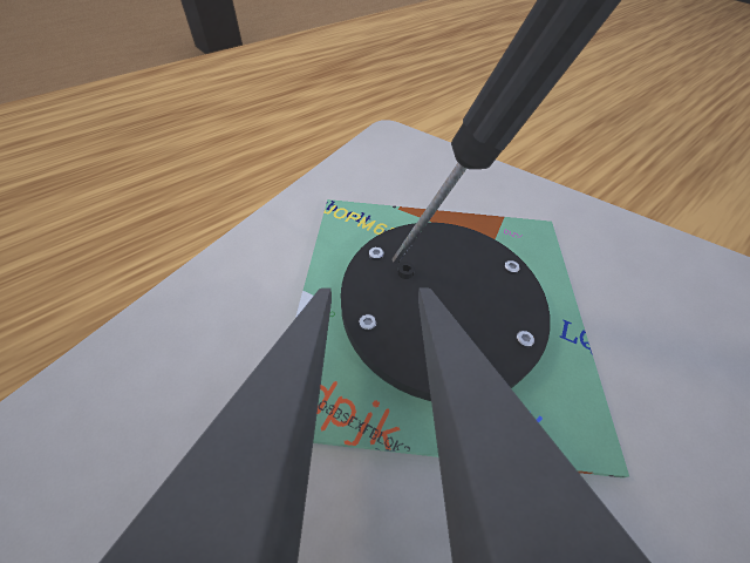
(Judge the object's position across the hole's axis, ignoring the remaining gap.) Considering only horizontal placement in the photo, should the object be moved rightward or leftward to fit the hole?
It should be moved rightward.
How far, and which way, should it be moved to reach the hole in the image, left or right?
5 mm right
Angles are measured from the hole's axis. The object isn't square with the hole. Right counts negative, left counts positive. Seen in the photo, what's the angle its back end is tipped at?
-19°
